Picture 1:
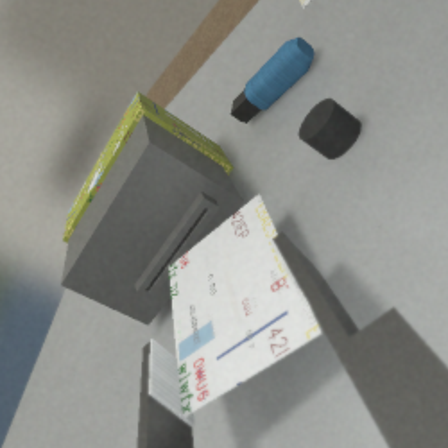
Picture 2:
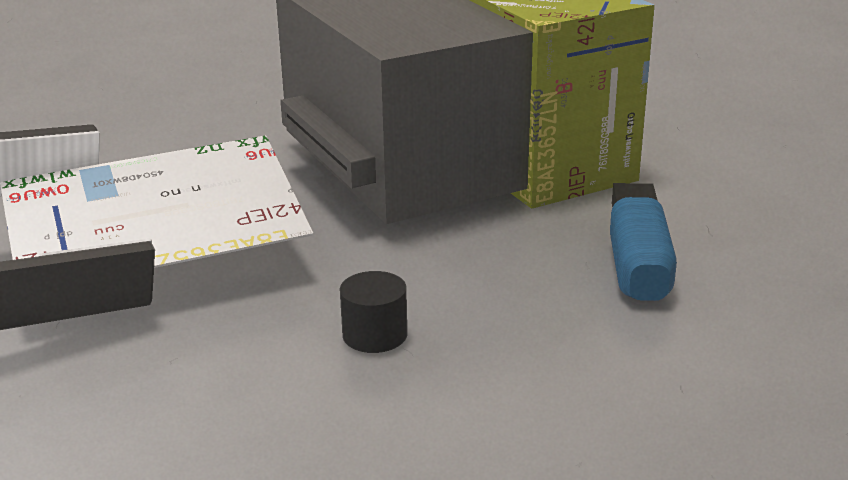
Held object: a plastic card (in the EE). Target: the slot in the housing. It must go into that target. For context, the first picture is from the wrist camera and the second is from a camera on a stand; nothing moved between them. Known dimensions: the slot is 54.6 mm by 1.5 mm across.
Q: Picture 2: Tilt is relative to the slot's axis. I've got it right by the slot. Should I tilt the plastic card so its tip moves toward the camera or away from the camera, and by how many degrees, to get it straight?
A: Tip away from the camera, 6°

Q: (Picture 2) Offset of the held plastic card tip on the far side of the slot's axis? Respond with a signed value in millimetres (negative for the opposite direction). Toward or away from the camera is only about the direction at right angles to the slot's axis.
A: -21

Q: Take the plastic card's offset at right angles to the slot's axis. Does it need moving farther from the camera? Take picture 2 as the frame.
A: Yes.

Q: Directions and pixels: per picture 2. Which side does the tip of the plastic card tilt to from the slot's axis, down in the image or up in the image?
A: Down

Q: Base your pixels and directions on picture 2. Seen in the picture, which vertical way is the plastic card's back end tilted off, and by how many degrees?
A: Up, 2°

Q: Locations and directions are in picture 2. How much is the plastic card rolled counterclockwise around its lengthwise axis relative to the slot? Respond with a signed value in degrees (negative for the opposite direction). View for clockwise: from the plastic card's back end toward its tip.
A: -12

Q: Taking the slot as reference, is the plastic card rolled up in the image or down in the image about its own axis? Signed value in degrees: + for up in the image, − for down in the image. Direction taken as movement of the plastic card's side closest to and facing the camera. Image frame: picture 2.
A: -12

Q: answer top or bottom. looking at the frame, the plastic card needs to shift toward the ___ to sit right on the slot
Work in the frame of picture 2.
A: top

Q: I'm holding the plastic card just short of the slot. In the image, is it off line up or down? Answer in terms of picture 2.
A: down
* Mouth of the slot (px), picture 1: [175, 252]
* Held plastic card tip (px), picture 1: [212, 232]
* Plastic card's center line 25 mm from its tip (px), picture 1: [219, 264]
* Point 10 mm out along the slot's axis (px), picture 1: [178, 262]
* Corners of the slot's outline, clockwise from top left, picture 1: [204, 210], [207, 211], [149, 290], [146, 289]
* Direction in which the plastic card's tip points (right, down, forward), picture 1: [-0.04, -0.62, 0.79]
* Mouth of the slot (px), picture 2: [314, 141]
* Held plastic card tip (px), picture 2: [288, 182]
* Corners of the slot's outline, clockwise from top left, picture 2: [285, 114], [345, 167], [345, 171], [286, 117]
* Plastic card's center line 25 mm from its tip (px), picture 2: [212, 197]
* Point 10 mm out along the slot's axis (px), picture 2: [286, 147]
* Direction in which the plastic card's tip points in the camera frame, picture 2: [0.93, -0.20, 0.31]
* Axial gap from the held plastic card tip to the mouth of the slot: 19 mm
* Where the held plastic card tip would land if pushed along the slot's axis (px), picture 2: [342, 170]
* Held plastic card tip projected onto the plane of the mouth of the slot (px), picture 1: [205, 215]
